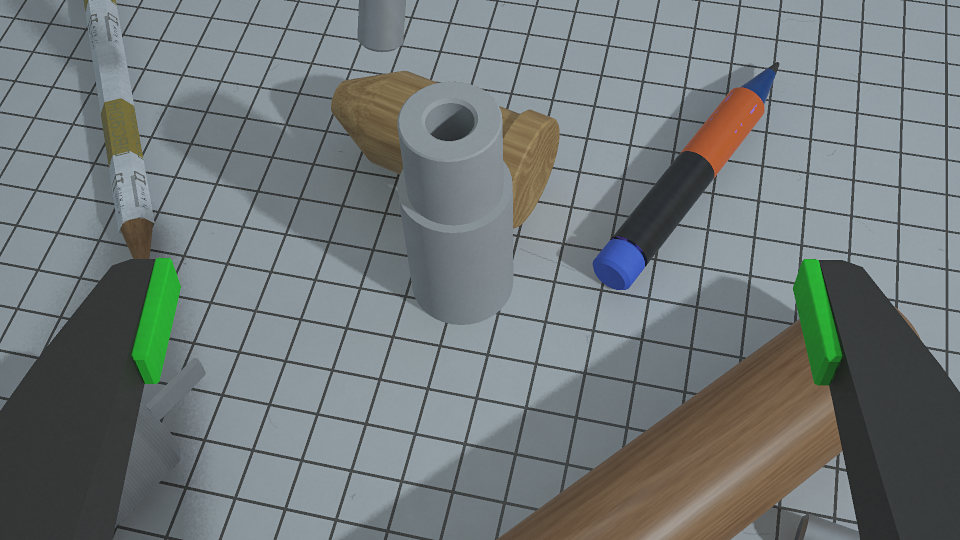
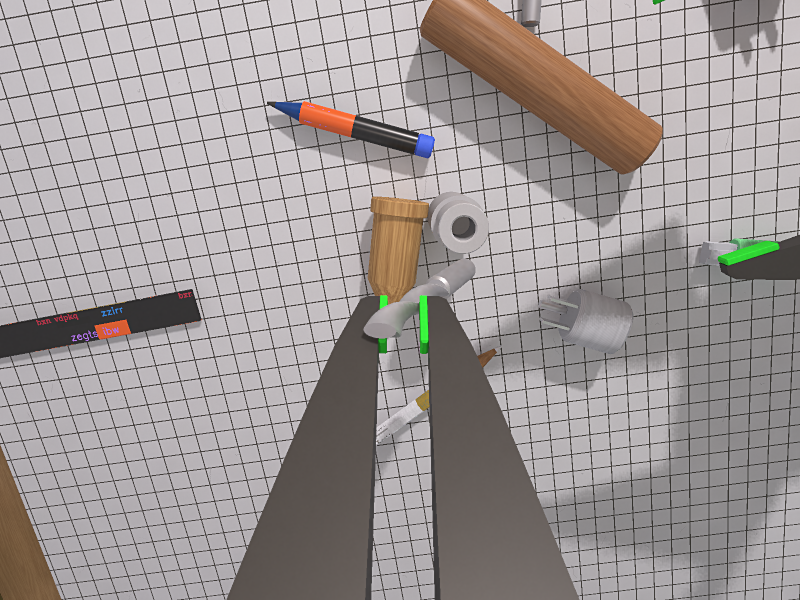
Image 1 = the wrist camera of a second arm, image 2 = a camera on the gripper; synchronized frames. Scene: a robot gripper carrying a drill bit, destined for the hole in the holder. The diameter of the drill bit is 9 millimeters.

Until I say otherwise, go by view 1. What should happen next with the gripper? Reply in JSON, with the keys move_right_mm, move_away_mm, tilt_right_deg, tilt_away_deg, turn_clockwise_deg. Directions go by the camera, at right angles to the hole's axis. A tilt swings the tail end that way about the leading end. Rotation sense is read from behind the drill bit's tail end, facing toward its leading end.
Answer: {"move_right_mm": 12.1, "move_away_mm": -7.5, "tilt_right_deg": -10, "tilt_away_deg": -19, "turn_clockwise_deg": 0}
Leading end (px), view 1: (380, 43)
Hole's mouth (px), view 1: (449, 119)
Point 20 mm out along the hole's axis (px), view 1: (444, 49)
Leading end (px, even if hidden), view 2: (465, 269)
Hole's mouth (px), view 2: (463, 228)
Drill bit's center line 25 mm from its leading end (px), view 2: (447, 281)
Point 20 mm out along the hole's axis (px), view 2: (469, 235)
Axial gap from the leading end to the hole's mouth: 15.8 mm
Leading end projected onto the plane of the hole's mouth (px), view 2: (460, 262)
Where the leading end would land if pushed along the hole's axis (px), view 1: (388, 98)
